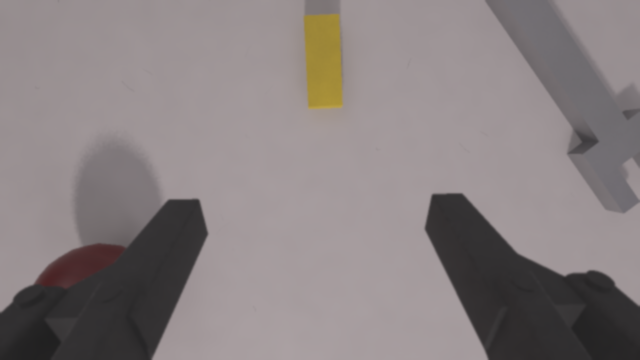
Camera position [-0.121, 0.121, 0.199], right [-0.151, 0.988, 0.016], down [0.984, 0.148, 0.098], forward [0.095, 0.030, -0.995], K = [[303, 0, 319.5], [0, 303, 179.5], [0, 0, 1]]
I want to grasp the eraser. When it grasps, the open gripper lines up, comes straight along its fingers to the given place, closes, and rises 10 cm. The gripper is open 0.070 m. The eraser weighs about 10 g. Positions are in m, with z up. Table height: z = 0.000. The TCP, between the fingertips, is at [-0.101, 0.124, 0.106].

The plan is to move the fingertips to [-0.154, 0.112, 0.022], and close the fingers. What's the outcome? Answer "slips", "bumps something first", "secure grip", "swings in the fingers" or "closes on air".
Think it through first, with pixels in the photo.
Open fingertips: [247, 90] and [370, 88]
Their height above the table: 0.022 m
Way in: clear.
Between the pads: nothing. They close 0.008 m short of it.
Answer: closes on air
